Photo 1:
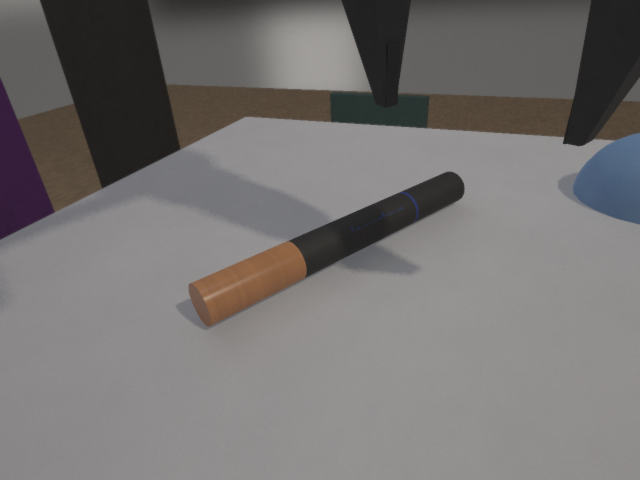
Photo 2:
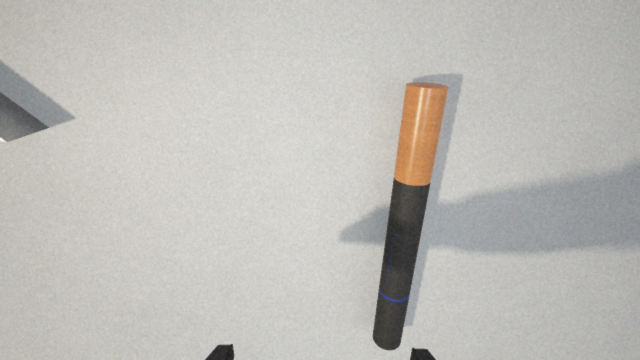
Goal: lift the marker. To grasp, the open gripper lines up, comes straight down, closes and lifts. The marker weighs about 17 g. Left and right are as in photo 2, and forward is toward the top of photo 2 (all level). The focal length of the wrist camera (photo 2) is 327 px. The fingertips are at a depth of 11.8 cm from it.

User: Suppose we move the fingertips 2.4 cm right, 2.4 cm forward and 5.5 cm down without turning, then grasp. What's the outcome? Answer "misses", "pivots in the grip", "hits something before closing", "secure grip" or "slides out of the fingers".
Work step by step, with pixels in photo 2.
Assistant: Open fingertips: (307, 214) and (439, 216)
Their height above the table: 0.4 cm
Way in: clear.
The fingers overlap it by 1.2 cm from their tips.
Width at the pads: 1.5 cm
Once gripped, the pads press on it about 5° from head-on.
Weight: about 17 g
Center of mass: (403, 234), 0.8 cm horizontally from the middle of where it's gripped
The pads can hold that.
Answer: secure grip

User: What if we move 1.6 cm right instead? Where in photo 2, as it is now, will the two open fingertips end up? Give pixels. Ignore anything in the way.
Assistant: (277, 350) and (454, 354)

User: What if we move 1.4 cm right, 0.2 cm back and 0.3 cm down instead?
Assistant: (273, 346) and (446, 349)

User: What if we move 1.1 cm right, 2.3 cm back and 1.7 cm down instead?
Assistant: (274, 353) and (420, 356)
